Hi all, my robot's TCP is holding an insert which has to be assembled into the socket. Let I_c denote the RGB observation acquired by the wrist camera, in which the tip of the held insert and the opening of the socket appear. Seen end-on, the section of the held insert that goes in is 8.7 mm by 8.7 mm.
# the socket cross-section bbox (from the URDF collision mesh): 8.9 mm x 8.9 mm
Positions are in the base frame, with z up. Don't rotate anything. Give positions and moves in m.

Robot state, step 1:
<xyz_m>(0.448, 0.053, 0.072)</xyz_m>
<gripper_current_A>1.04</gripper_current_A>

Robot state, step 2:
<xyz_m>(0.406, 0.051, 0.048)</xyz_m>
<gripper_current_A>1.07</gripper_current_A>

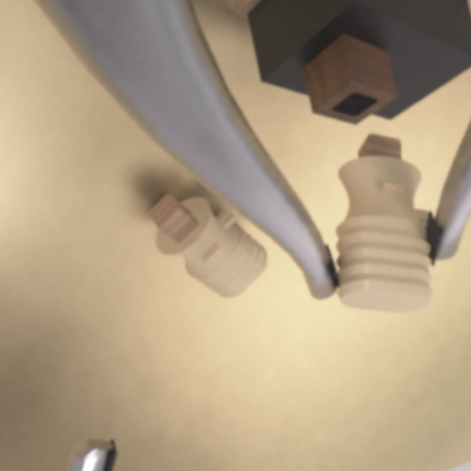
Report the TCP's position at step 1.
(0.448, 0.053, 0.072)

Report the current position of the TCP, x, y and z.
(0.406, 0.051, 0.048)
